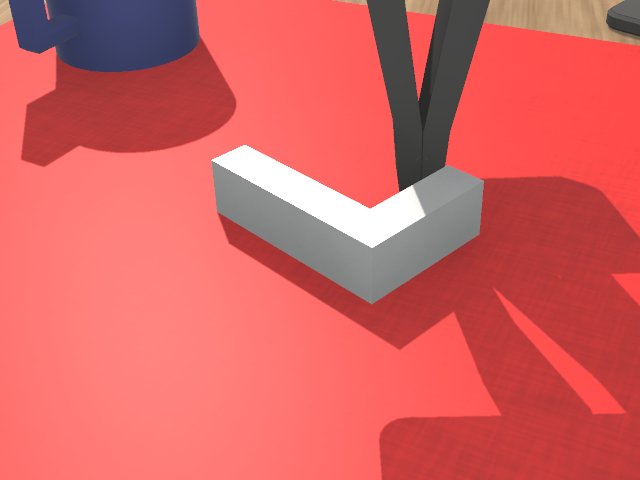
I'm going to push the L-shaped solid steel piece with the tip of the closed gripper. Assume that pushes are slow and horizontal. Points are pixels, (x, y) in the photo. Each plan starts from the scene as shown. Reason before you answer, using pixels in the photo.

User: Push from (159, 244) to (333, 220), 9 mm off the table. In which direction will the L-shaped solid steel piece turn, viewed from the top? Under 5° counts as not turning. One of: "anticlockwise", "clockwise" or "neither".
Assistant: Center of mass: (344, 219)
Looking along the push, its line passes 4 mm left of the center of mass.
The fingertip meets that side 32° from head-on, so it slides along it, and the force ends up left of the center of mass.
That turns it clockwise.
Answer: clockwise

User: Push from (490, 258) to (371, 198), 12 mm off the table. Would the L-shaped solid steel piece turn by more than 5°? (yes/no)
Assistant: Center of mass: (344, 219)
Looking along the push, its line passes 14 mm right of the center of mass.
Pushing on the right turns it counterclockwise.
Answer: yes
